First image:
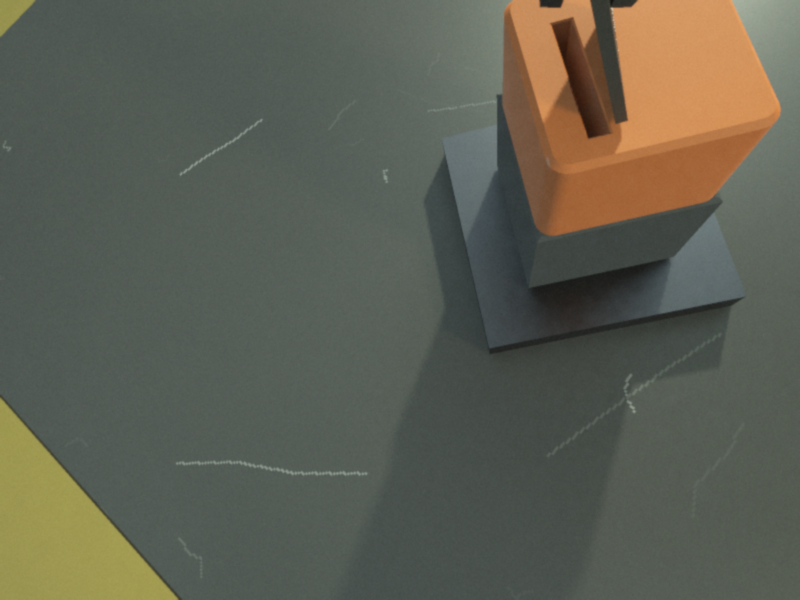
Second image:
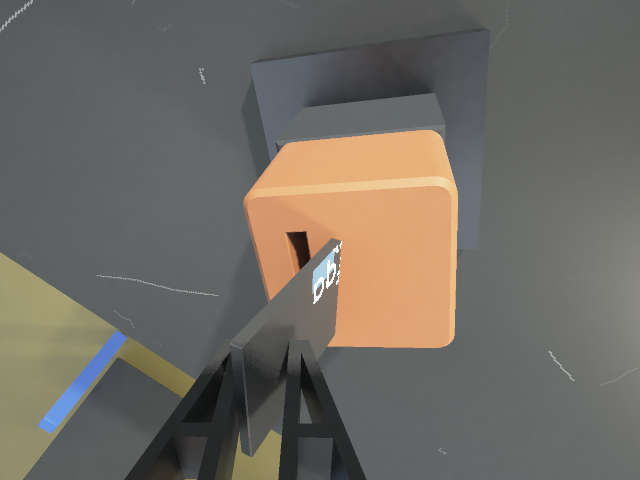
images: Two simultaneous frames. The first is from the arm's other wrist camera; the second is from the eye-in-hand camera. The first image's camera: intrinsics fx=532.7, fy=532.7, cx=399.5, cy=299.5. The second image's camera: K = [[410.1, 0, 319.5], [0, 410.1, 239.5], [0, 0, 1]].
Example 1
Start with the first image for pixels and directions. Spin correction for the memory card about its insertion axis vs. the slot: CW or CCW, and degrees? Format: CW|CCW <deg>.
CCW 10
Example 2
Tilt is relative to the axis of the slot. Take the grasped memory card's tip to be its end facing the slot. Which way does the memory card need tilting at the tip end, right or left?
Left
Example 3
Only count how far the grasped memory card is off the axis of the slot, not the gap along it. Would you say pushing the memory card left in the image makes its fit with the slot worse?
No
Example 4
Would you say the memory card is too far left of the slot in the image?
No
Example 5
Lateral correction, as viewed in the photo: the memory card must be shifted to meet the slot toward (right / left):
Left
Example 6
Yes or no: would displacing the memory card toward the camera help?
Yes
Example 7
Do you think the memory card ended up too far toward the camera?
No
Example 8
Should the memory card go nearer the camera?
Yes
